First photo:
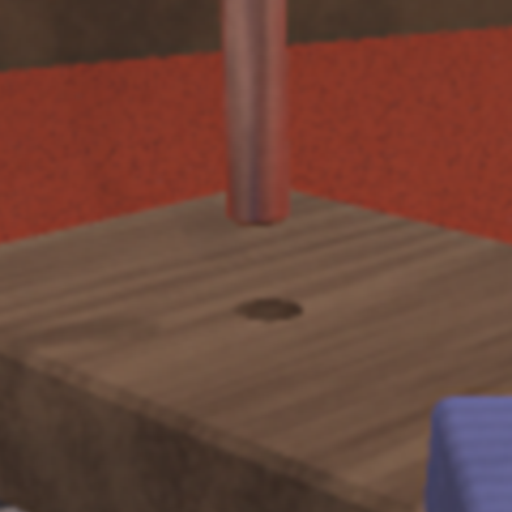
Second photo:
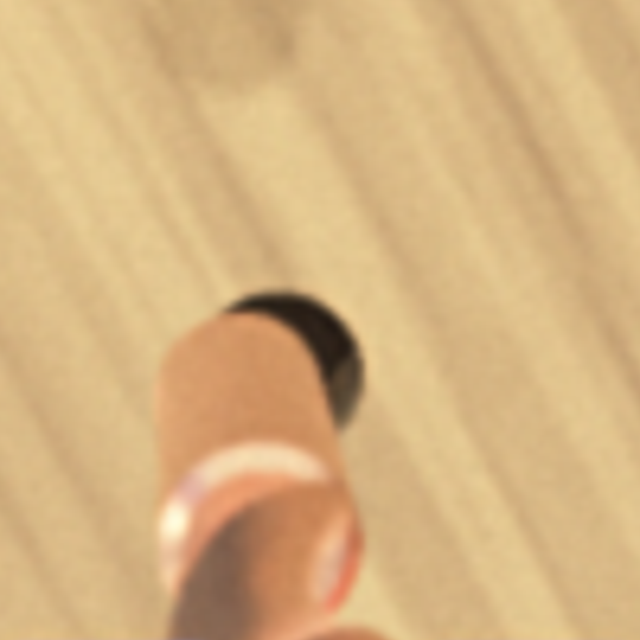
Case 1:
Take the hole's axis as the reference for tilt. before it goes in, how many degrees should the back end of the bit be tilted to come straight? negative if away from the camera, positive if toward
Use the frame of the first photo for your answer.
+3°
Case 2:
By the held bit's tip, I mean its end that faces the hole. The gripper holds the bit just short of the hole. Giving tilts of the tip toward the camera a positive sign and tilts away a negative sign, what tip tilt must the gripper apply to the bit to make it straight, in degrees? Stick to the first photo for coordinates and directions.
-3°
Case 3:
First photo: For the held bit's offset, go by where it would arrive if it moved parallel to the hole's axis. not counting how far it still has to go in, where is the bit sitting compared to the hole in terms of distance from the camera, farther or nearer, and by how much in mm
nearer, 2.4 mm
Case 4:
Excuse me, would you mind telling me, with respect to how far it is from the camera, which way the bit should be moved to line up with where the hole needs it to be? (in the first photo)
Farther from the camera
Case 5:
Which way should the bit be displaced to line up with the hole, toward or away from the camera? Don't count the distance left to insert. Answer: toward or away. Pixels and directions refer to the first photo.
away
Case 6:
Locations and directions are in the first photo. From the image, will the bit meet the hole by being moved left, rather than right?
No
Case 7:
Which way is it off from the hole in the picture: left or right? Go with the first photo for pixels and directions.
Left
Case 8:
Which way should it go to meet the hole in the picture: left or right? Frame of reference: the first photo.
Right
